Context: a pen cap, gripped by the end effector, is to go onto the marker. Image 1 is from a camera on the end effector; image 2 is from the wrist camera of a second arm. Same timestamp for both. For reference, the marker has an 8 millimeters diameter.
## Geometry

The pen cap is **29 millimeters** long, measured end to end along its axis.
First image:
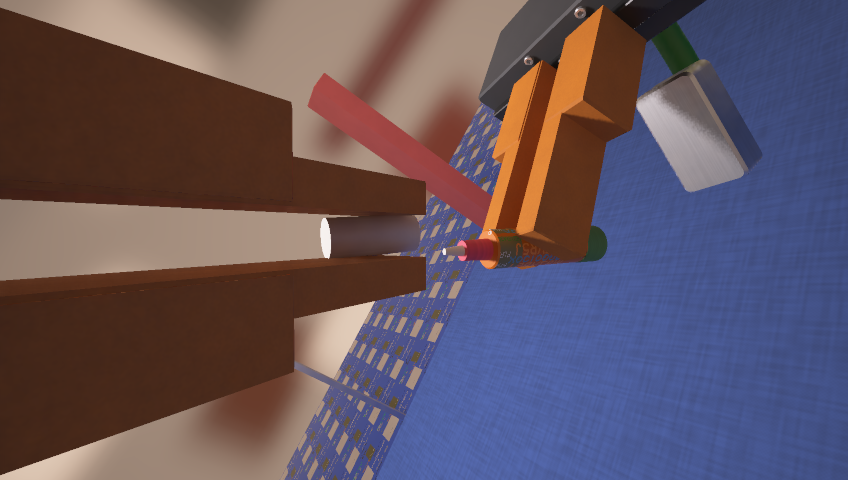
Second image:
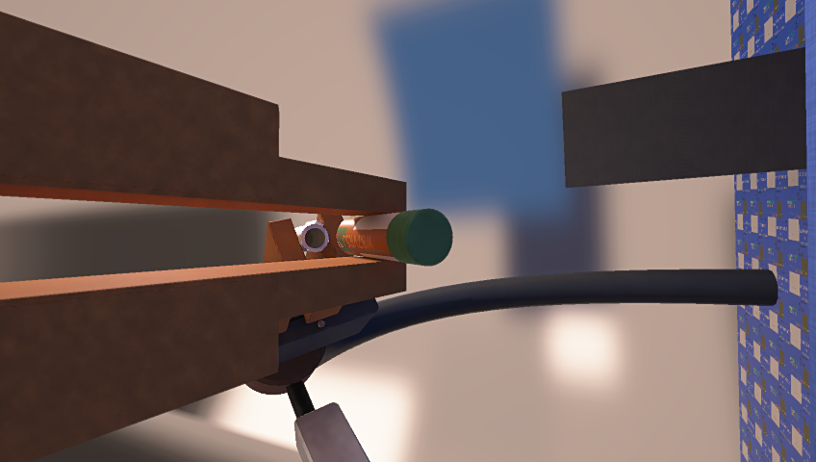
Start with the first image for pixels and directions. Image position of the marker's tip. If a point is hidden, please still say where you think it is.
[444, 251]

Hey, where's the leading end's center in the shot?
[412, 232]

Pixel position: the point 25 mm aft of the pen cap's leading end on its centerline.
[339, 237]

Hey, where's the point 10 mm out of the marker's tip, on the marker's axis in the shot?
[418, 253]

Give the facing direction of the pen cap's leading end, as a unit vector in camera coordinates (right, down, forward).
[0.89, -0.07, 0.46]

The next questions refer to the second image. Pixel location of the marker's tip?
[339, 235]

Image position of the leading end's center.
[315, 238]

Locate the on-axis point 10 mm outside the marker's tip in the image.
[331, 235]

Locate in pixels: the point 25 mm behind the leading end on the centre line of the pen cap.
[303, 238]

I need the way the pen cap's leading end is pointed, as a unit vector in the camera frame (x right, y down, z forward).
[0.45, -0.03, -0.89]

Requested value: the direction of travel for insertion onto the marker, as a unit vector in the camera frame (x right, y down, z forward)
[0.49, -0.01, -0.87]

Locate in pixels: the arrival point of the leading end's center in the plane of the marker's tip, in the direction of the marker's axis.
[322, 238]

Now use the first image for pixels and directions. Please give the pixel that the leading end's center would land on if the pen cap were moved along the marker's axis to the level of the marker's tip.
[443, 231]

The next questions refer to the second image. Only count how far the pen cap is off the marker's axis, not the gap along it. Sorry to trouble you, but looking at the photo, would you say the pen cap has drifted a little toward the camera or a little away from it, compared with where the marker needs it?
toward

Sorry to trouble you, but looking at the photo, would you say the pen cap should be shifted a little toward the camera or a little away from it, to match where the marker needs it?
away

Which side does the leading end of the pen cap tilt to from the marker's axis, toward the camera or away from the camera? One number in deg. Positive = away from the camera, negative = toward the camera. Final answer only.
-2

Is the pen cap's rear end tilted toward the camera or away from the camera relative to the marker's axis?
Away

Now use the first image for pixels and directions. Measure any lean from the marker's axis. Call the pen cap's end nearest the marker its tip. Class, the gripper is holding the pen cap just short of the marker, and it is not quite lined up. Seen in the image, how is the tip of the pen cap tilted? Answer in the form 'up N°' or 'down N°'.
up 2°

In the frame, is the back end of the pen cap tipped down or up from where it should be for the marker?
down
